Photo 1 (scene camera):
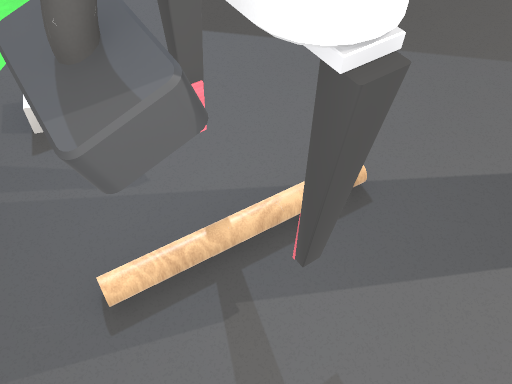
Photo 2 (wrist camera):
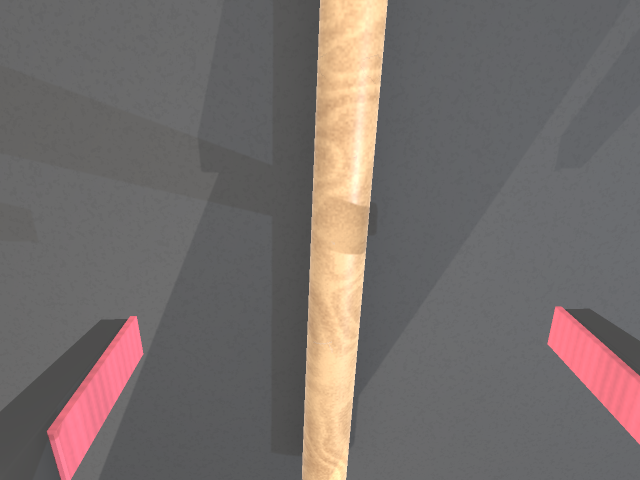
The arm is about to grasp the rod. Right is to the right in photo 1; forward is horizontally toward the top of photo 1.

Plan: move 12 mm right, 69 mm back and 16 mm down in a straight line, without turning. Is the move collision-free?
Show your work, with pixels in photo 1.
Path of the gripper's tip: (244, 186) to (267, 319)
Height above the table: 43 mm to 28 mm
Nothing is in the way.
Answer: Yes.
